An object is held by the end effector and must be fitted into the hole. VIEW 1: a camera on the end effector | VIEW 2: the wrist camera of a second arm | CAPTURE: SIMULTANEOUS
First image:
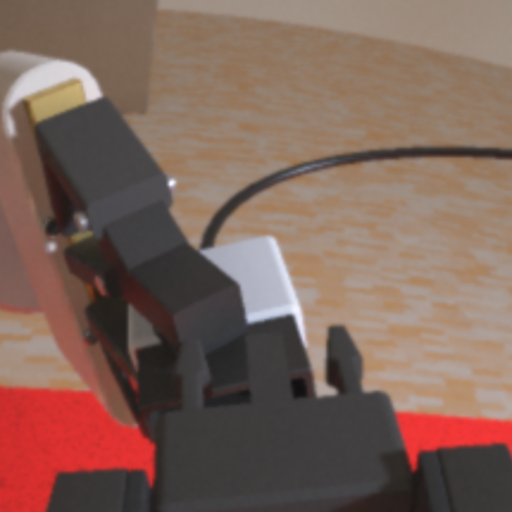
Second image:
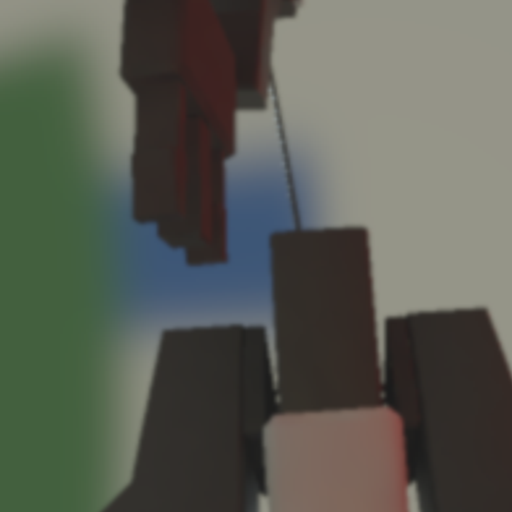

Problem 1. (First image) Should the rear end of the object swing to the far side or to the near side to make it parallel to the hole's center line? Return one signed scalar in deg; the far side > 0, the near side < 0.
0
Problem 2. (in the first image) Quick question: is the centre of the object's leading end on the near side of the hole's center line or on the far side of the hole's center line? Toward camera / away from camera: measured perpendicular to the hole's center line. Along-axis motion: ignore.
near side
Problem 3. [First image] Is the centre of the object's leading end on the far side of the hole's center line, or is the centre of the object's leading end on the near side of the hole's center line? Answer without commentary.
near side
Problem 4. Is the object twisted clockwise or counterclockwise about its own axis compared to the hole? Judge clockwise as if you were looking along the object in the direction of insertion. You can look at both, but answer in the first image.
clockwise
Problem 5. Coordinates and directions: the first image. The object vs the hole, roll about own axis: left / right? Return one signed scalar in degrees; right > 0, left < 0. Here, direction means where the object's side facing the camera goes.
5
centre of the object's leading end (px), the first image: (264, 347)
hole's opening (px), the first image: (229, 407)
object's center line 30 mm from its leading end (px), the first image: (283, 488)
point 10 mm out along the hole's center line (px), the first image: (236, 445)
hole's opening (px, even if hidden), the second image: (321, 275)
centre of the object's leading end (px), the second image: (185, 243)
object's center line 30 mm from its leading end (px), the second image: (185, 44)
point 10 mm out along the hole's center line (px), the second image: (316, 197)
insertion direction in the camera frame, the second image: [0.08, 0.97, -0.24]
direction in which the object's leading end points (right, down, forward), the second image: [0.07, 0.98, -0.17]
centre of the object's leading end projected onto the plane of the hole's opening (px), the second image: (186, 304)
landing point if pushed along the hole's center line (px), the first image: (257, 318)
